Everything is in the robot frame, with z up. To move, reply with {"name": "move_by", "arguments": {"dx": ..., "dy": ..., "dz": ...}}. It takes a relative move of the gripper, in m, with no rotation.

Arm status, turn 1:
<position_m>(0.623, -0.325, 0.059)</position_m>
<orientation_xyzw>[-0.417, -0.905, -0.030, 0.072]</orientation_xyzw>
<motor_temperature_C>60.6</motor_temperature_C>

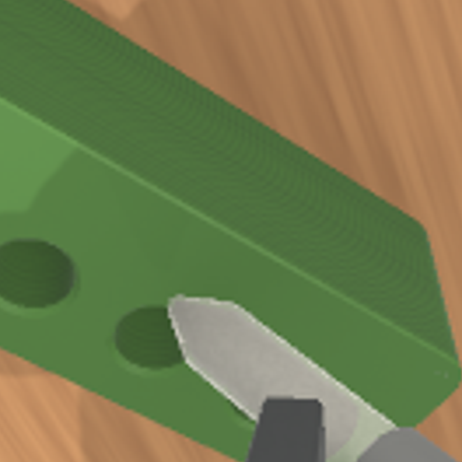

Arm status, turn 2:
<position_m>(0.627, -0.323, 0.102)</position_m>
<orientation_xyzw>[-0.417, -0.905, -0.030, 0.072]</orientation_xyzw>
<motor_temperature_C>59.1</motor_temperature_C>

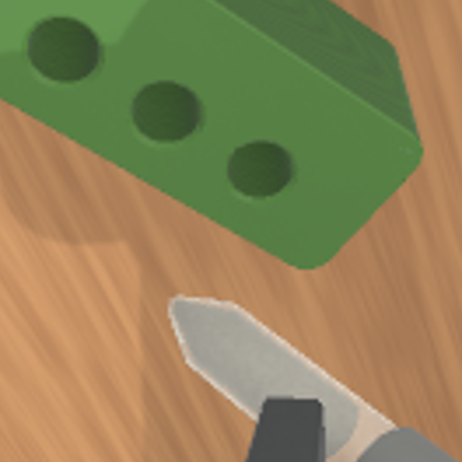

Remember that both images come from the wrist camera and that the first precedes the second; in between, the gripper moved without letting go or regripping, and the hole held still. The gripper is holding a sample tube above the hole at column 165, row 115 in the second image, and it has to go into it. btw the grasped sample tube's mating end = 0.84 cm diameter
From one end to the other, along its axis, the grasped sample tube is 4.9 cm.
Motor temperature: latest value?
59.1 C
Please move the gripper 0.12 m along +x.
{"name": "move_by", "arguments": {"dx": 0.120, "dy": 0.000, "dz": 0.000}}
